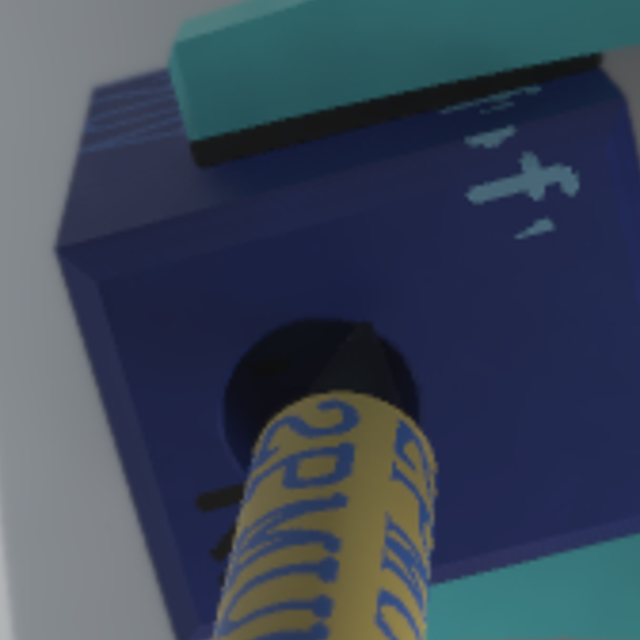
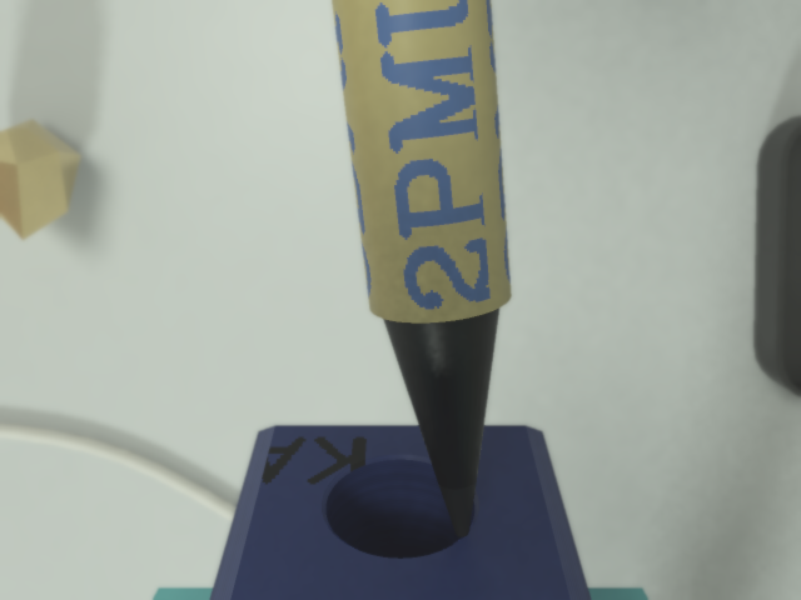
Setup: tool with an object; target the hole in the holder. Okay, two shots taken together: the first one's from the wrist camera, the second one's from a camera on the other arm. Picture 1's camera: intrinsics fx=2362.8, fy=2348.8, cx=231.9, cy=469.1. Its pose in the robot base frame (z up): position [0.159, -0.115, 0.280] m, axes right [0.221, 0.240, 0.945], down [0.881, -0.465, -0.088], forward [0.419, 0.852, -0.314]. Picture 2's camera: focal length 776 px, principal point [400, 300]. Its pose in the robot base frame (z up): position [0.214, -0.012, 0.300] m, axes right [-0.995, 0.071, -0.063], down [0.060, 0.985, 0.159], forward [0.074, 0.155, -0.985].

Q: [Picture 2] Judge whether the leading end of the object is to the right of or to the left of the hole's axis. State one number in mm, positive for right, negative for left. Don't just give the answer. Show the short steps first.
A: Leading end at [462, 533], hole at [400, 501]
Gap along the axis ≈ 0.2 mm
Pushed straight in, it lands at [462, 535]
Its miss has a component of 62.6 px right
Scale that way ≈ 12.3 px/mm
Offset = 62.6 / 12.3 = 5.1 mm
So: 5.1

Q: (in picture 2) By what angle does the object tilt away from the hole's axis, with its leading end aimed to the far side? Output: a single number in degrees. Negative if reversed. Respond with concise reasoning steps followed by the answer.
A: If it were straight, the object would be seen about 48° from end-on
It's seen about 57° from end-on
Its tail end leans 57 - 48 = 9° to the far side, so its leading end points to the near side
So: -9

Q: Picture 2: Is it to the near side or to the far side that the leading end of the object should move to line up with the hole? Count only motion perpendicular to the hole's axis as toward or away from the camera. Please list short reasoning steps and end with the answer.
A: Picture 2: leading end at [462, 533], hole at [400, 501]
Picture 1: leading end at [365, 328], hole at [321, 414]
Let g be the gap along the axis, d the offset away from picture 2's camera, and s the offset to the right in picture 2
s ≈ 5.1 mm
In picture 2 it looks -2.4 mm out along the axis: 0.77 g + 0.64 d - 0.03 s = -2.4
In picture 1 it looks 3.5 mm across the axis (right is positive): -1.0 d - 0.08 s = 3.5
Solving: g = 0.3 mm, d = -3.9 mm
So: far side
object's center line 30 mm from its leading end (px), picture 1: [328, 574]
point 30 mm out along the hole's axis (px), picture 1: [347, 603]
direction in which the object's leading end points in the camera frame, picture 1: [0.11, -0.47, 0.87]
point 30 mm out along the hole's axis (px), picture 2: [400, 147]
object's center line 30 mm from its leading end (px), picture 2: [425, 149]
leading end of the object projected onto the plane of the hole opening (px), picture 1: [365, 327]

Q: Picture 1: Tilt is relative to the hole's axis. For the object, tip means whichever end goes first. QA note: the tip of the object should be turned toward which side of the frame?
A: Left

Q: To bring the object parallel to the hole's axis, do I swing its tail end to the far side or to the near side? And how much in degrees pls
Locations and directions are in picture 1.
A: near side, 7°

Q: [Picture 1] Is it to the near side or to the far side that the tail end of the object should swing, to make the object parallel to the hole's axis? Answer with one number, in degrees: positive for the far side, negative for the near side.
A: -7
